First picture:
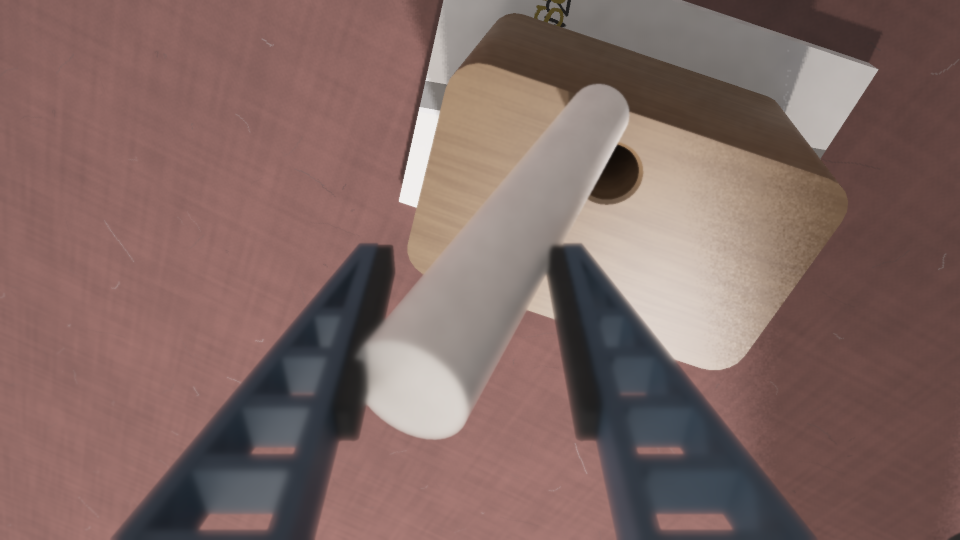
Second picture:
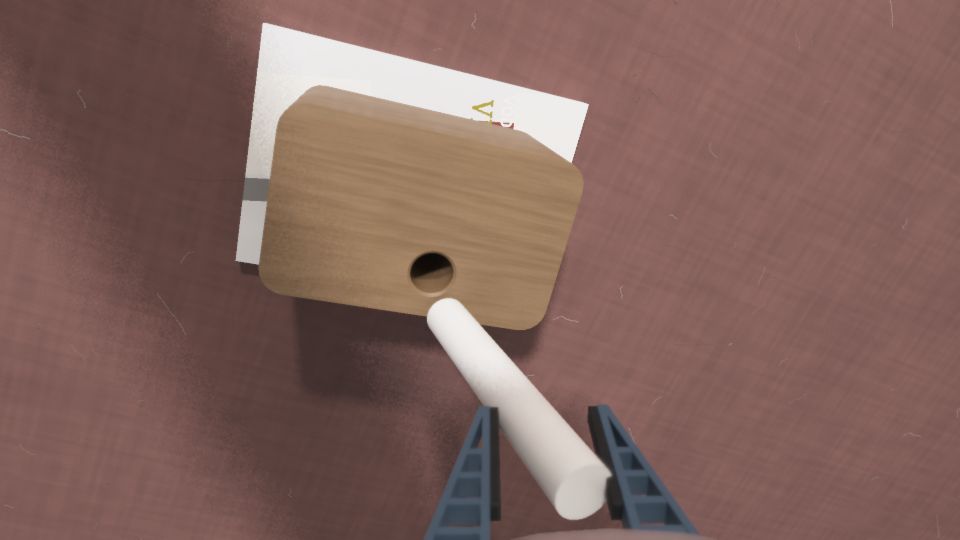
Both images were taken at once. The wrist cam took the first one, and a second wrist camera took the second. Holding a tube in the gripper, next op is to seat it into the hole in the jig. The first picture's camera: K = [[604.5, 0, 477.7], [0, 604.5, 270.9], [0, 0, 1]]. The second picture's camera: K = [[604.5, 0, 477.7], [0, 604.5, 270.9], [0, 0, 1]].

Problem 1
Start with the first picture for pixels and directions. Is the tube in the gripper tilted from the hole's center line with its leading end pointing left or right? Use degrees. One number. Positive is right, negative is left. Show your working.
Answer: Leading end at (599, 113)
50 mm back along its center line: (528, 217)
If it were straight, that would be at (595, 220)
The difference has a component of 67.6 px left
At about 6.73 px/mm, that's 67.6 / 6.73 = 10.0 mm
Its tail end leans asin(10.0 / 50) = 12° that way, so its leading end points right
Final answer: +12

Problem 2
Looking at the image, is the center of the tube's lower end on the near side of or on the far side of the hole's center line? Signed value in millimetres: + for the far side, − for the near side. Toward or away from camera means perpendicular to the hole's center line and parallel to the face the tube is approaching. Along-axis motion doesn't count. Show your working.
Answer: The first picture: leading end at (599, 113), hole at (607, 173)
The second picture: leading end at (445, 315), hole at (432, 274)
Let g be the gap along the axis, d the offset away from the first picture's camera, and s the offset to the right in the first picture
s ≈ -2.0 mm
In the first picture it looks -13.0 mm out along the axis: 0.39 g + 0.92 d + 0.02 s = -13.0
In the second picture it looks 14.2 mm out along the axis: 0.38 g - 0.92 d - 0.07 s = 14.2
Solving: g = 1.4 mm, d = -14.7 mm
Final answer: -14.7
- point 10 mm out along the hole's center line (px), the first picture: (607, 192)
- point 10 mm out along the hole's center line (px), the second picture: (435, 286)
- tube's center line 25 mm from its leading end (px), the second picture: (471, 349)
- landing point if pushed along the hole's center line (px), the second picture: (444, 313)
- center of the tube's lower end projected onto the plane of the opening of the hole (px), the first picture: (599, 111)
